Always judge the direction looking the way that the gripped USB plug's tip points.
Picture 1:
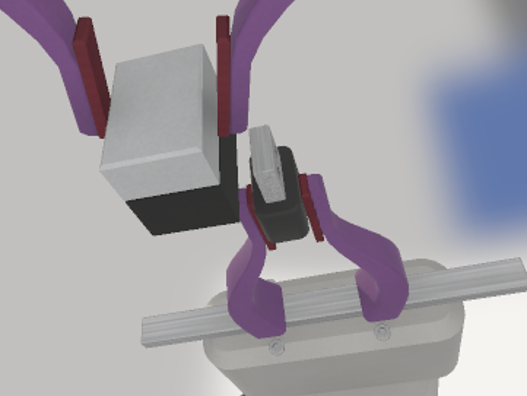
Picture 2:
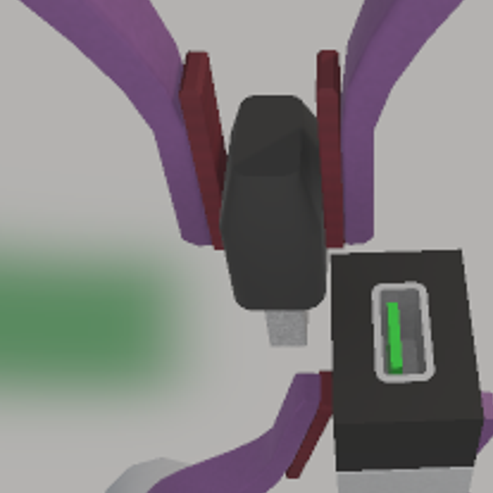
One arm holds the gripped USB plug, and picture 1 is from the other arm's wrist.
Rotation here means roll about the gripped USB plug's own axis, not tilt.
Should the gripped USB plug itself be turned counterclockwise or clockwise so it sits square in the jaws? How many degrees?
0 degrees
